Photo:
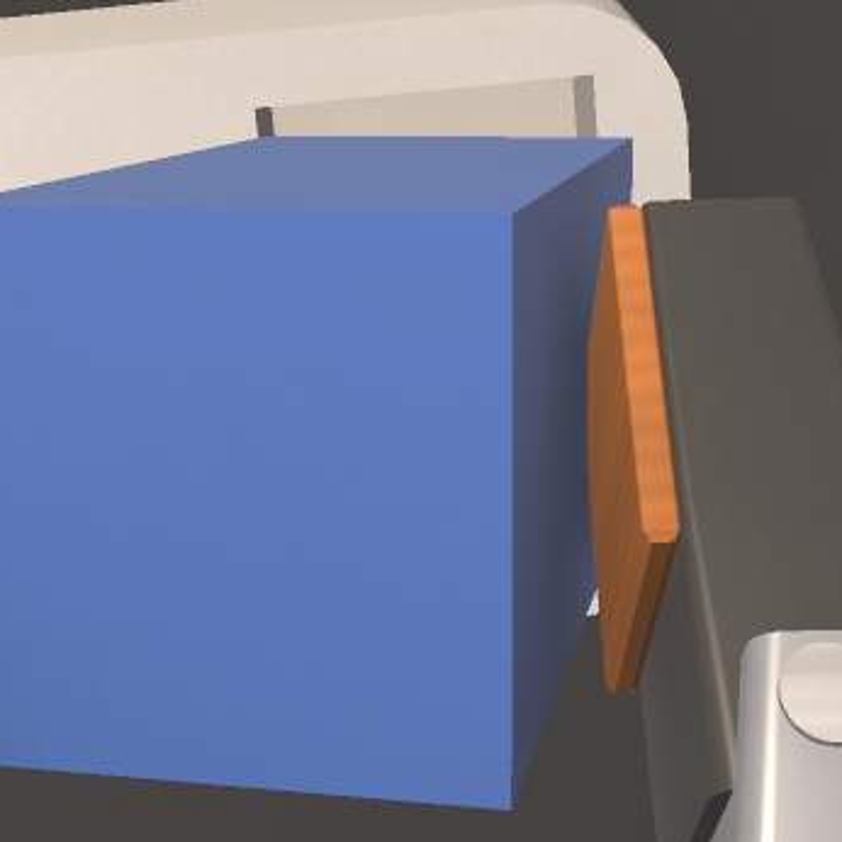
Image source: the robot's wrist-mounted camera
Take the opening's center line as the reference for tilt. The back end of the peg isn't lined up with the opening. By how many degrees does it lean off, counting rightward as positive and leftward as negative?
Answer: -12.1°
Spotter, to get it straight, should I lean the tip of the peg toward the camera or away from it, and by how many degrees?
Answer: Toward the camera, 10.5°
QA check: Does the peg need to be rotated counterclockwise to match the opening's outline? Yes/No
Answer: Yes
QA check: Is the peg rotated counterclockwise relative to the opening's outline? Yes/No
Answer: No
